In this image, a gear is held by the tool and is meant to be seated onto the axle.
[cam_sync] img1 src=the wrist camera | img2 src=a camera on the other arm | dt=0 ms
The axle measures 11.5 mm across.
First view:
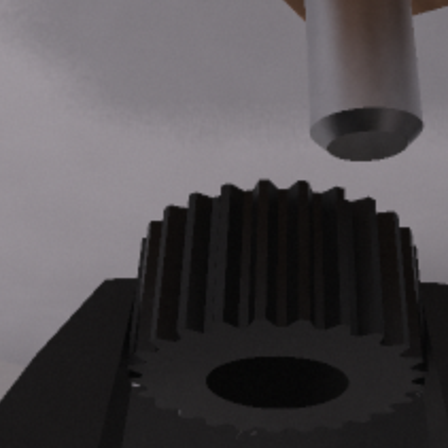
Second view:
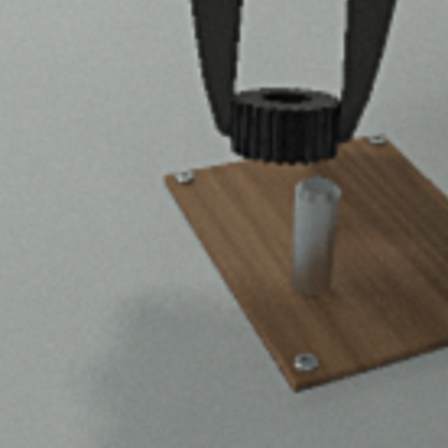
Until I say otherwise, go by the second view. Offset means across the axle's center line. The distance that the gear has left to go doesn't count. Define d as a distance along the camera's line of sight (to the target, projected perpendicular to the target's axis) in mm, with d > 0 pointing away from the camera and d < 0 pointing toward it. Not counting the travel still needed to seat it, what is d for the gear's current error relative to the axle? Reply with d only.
-1.7
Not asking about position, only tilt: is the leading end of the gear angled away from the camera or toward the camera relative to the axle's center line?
Toward
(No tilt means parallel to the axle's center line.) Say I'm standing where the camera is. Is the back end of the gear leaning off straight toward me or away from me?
Away
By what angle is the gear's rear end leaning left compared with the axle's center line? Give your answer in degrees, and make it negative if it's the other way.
1
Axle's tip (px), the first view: (367, 146)
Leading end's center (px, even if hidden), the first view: (278, 259)
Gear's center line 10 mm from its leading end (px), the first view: (277, 352)
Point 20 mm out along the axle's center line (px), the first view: (379, 345)
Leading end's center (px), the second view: (284, 150)
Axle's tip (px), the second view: (318, 185)
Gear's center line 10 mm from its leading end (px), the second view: (286, 110)
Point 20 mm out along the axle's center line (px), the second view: (323, 117)
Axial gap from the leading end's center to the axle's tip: 10.8 mm
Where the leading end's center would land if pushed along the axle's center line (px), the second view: (282, 187)
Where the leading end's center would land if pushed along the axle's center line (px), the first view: (277, 155)
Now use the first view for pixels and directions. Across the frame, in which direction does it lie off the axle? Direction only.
left
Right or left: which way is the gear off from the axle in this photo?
It's off to the left.
